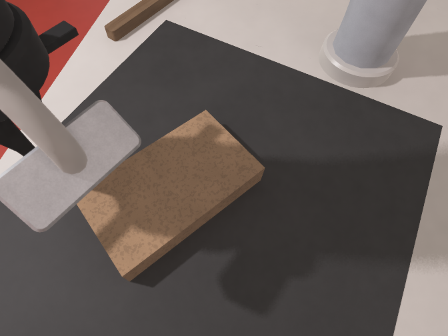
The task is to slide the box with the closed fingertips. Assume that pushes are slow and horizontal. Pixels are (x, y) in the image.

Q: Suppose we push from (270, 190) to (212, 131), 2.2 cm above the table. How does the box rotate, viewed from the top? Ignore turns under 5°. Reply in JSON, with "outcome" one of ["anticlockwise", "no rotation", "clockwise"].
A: {"outcome": "anticlockwise"}
